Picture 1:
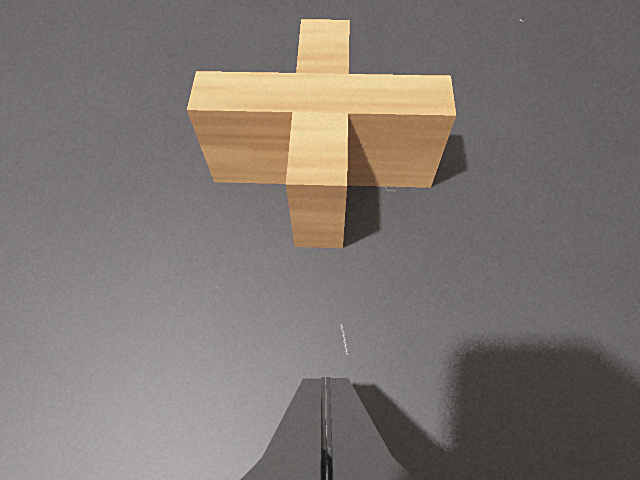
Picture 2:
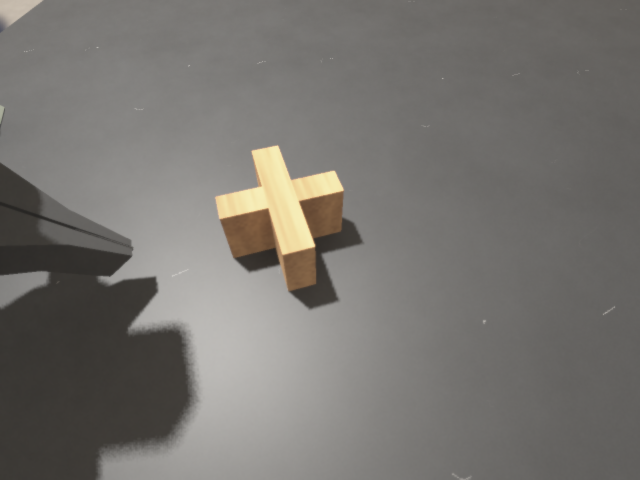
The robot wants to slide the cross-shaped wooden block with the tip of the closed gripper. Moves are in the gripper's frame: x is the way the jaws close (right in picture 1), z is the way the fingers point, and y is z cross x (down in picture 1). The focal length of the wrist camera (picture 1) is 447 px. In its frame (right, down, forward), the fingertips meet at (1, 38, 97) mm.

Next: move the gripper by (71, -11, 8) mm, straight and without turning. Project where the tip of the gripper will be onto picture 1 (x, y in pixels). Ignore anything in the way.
(633, 346)

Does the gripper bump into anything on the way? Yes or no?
No
